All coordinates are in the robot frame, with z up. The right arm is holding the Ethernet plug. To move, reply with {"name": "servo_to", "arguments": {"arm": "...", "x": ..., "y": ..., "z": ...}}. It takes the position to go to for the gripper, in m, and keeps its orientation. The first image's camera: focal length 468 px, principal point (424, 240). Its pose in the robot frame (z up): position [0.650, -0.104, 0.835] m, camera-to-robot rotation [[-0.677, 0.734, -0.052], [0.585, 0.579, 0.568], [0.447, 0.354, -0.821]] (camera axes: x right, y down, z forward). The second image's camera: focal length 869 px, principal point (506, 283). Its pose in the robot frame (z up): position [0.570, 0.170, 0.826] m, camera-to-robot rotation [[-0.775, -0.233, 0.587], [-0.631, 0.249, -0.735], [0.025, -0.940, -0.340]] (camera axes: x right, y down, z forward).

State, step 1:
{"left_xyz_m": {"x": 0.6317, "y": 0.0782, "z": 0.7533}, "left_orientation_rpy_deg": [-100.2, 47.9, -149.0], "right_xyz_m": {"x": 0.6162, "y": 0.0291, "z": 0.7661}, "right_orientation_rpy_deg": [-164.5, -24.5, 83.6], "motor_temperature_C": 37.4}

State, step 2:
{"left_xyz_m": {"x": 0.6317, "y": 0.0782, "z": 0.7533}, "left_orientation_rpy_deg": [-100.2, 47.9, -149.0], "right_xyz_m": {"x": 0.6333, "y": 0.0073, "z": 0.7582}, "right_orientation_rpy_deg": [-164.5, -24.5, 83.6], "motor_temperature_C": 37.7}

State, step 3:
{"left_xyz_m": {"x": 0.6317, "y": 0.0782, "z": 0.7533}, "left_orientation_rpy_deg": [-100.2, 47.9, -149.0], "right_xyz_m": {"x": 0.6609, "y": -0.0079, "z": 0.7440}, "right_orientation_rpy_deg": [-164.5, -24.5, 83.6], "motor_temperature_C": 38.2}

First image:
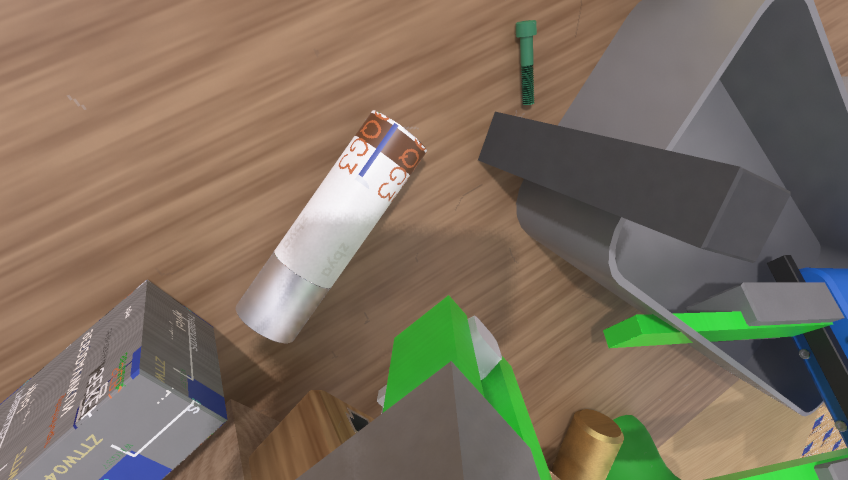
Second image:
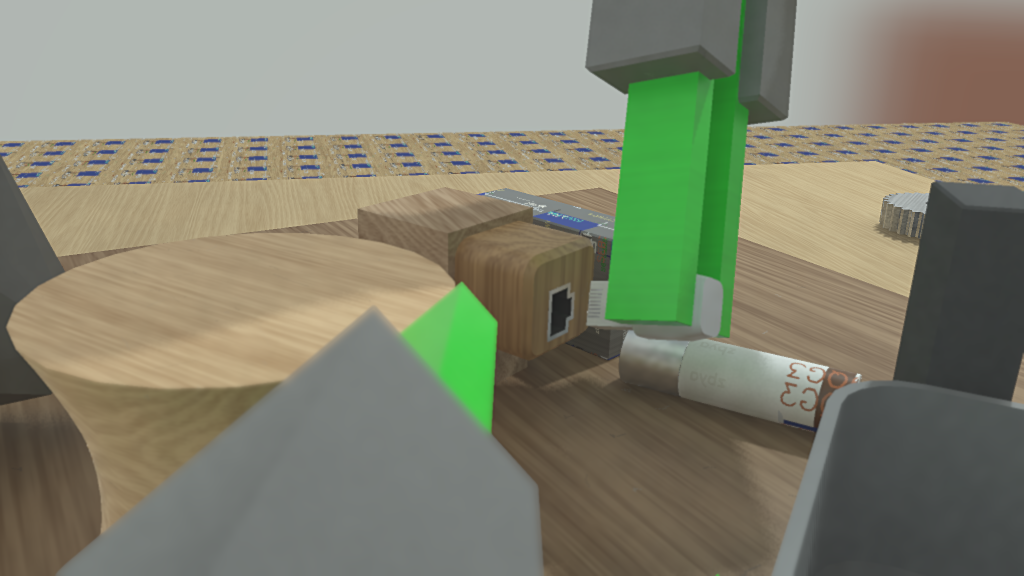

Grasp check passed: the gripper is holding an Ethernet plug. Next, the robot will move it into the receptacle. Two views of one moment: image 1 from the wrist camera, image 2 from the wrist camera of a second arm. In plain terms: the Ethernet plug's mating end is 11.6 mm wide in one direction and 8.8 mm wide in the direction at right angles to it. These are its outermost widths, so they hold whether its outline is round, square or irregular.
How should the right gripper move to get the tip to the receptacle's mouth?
{"name": "servo_to", "arguments": {"arm": "right", "x": 0.6707, "y": -0.0056, "z": 0.7401}}
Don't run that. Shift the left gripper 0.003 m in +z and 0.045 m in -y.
{"name": "servo_to", "arguments": {"arm": "left", "x": 0.6317, "y": 0.0332, "z": 0.7563}}
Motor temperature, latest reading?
38.2 C
